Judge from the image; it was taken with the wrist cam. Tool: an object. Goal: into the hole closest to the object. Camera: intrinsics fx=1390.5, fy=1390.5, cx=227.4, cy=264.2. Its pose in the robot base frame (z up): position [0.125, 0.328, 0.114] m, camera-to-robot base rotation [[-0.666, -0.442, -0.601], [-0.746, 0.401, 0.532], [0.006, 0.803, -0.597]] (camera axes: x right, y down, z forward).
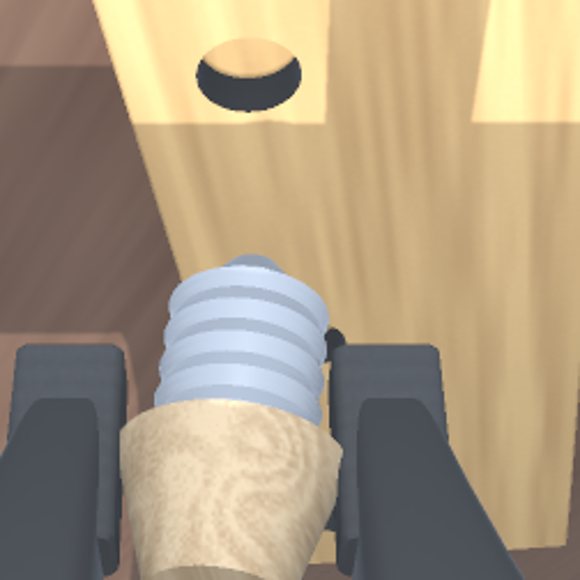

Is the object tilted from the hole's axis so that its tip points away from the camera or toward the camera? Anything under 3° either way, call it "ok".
ok
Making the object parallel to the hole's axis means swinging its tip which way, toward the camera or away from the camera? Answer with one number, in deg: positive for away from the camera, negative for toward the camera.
-0.4
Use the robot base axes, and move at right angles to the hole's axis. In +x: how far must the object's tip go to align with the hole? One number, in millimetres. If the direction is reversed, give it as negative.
8.2
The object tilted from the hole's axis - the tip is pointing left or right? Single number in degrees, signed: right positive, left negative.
6.3
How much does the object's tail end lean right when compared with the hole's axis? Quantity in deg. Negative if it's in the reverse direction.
-6.3
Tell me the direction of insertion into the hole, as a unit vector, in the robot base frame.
[0.00, 0.00, -1.00]
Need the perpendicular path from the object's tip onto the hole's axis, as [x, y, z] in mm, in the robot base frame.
[8.2, -6.8, 0.0]
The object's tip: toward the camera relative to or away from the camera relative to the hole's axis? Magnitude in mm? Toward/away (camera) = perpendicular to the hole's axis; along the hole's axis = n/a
Away, 10.7 mm
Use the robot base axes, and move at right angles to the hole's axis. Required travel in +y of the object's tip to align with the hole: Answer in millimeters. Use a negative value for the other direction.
-6.8
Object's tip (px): (253, 269)
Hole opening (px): (248, 76)
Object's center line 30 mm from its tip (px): (223, 533)
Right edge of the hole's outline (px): (301, 74)
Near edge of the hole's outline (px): (248, 37)
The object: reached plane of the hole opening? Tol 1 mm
No
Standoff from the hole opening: 17.4 mm
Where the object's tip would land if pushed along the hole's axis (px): (251, 143)
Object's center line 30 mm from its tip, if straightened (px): (259, 536)
